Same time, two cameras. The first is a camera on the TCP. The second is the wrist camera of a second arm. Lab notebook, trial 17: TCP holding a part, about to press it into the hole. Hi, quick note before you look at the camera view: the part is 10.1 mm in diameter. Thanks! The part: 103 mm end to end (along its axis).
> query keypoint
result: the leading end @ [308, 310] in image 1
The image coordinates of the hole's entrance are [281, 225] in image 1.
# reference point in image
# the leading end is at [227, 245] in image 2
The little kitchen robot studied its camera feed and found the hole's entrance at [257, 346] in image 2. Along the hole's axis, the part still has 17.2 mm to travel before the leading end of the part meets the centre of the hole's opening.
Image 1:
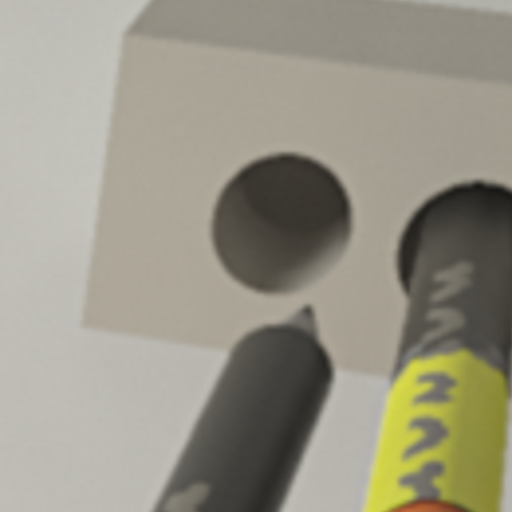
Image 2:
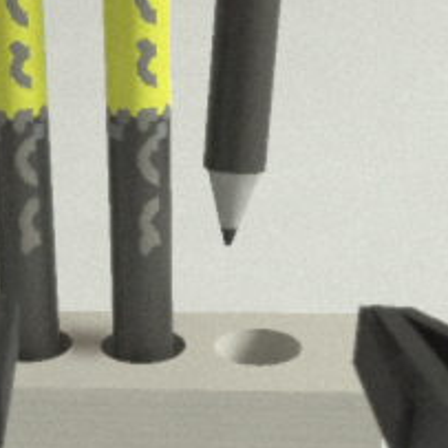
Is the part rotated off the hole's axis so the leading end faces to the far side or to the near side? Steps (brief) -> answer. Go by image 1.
If it were straight, the part would be seen about 20° from end-on
It's seen about 29° from end-on
Its rear end leans 29 - 20 = 9° to the far side, so its leading end points to the near side
Final answer: near side
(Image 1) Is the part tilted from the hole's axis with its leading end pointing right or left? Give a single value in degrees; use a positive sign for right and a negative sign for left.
+3
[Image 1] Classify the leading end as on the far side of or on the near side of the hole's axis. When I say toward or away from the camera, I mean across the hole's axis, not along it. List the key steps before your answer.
Image 1: leading end at [308, 310], hole at [281, 225]
Image 2: leading end at [227, 245], hole at [257, 346]
Let g be the gap along the axis, d the offset away from image 1's camera, and s the offset to the right in image 1
s ≈ 5.4 mm
In image 1 it looks 6.3 mm out along the axis: 0.3 g + 0.95 d - 0.04 s = 6.3
In image 2 it looks 16.3 mm out along the axis: 0.9 g + 0.43 d + 0.05 s = 16.3
Solving: g = 17.1 mm, d = 1.5 mm
Final answer: far side
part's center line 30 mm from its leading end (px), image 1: [234, 473]
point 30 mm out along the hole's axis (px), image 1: [241, 326]
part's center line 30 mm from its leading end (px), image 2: [243, 58]
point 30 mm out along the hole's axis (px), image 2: [261, 174]
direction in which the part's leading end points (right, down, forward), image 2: [-0.04, 0.95, 0.30]
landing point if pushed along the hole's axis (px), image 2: [226, 341]
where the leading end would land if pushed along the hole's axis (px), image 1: [326, 253]
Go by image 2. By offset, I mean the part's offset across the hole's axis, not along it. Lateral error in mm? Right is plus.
-5.2 mm
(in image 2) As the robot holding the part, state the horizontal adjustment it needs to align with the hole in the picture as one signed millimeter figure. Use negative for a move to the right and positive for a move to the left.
-5.2 mm
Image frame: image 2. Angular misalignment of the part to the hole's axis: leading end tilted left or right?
left
